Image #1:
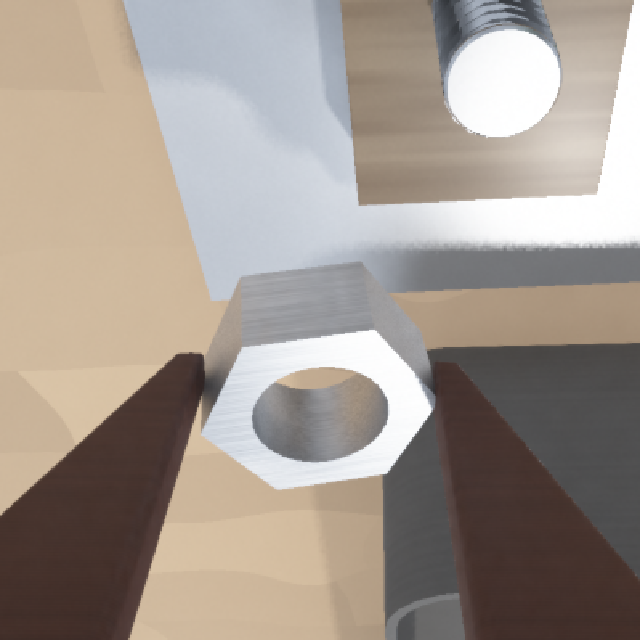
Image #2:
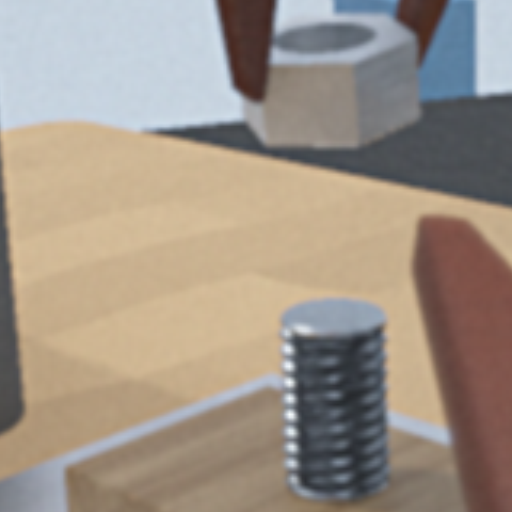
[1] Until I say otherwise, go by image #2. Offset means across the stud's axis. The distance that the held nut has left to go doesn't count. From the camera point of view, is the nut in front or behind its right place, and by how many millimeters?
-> Behind, 36 mm

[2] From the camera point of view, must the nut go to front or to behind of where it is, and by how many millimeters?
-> To front, 36 mm

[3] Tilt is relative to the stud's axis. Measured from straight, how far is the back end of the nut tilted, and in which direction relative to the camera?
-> 8°, toward the camera

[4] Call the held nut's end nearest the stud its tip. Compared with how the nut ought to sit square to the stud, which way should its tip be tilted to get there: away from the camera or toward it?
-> Toward it

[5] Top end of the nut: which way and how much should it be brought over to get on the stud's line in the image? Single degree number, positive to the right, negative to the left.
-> 2°

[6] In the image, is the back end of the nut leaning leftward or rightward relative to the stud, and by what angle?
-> Leftward, 2°
